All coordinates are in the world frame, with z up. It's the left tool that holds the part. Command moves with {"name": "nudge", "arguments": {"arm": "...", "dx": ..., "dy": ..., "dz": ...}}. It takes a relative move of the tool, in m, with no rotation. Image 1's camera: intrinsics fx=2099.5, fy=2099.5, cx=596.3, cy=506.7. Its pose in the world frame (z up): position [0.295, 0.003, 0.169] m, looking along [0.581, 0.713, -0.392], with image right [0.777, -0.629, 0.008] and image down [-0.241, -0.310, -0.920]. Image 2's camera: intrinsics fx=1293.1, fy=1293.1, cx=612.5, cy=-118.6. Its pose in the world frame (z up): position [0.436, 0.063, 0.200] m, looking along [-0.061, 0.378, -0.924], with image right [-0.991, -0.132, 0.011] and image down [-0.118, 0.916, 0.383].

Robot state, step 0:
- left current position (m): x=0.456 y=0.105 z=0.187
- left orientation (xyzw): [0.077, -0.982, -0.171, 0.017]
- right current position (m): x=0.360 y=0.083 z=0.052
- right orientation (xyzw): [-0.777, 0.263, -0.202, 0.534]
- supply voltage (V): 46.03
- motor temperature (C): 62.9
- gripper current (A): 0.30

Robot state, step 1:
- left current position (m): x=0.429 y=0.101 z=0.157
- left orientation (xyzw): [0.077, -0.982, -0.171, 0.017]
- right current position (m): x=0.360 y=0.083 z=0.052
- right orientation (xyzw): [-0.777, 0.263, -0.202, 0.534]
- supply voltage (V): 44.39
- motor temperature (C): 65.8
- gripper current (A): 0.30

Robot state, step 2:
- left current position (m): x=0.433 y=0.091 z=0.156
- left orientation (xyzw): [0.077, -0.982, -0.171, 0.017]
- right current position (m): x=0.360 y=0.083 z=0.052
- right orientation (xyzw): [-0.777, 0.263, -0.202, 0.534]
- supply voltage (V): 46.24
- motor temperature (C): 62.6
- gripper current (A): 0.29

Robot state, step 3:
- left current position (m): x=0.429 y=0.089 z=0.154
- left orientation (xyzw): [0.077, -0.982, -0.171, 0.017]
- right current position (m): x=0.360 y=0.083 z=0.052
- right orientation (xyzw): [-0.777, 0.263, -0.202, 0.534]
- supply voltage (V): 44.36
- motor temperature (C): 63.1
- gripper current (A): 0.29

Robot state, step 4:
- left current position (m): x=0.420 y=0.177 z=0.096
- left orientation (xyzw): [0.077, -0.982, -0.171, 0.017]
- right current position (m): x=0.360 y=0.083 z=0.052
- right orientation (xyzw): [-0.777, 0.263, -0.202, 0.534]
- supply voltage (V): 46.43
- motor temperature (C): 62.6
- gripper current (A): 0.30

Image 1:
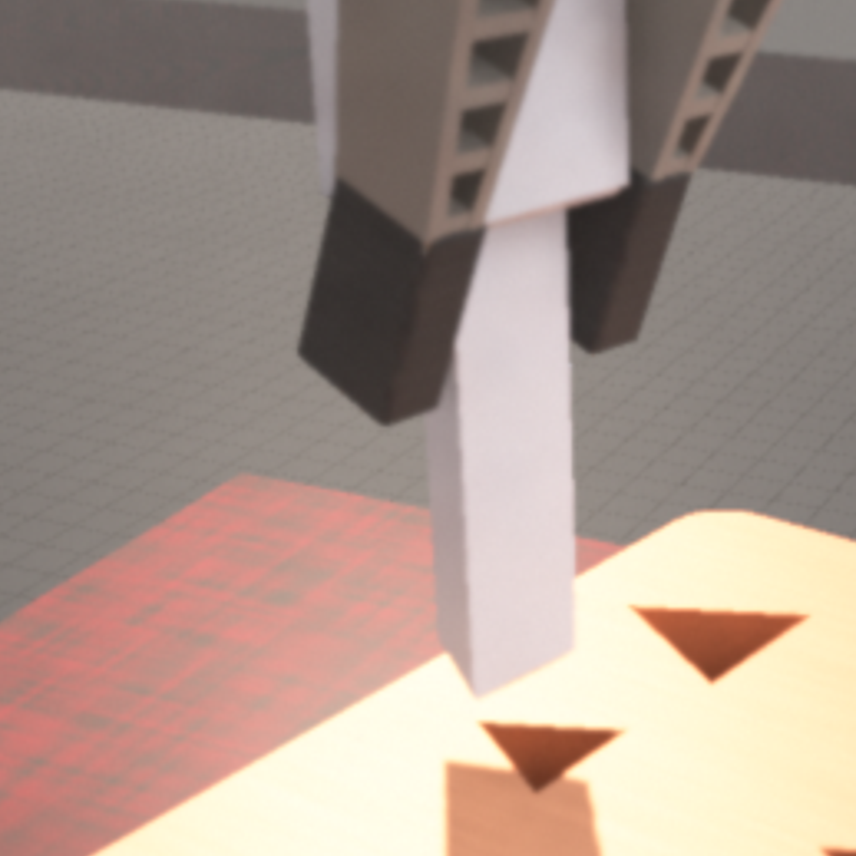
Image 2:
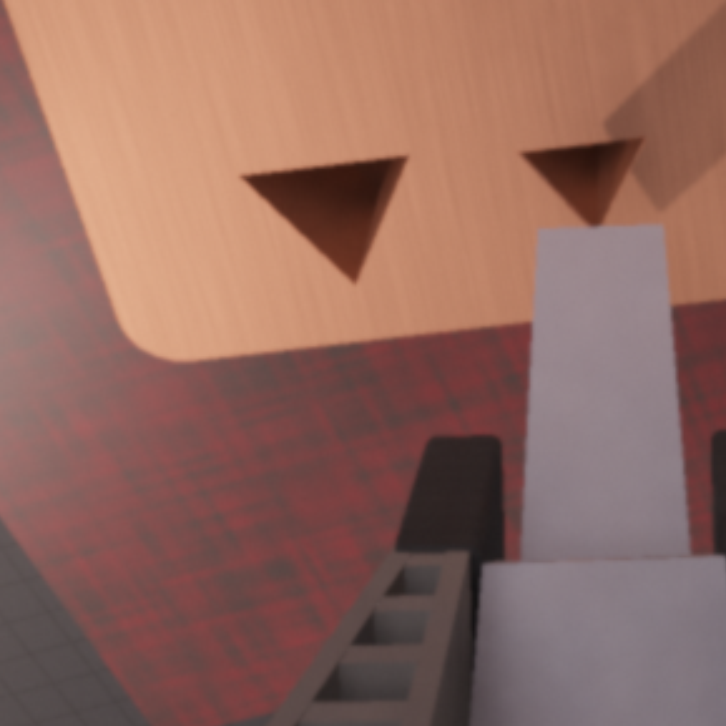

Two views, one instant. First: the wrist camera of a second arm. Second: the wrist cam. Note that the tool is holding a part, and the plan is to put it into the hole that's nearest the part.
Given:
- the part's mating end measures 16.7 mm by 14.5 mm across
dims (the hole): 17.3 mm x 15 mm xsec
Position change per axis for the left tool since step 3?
x=-0.009 y=0.088 z=-0.058
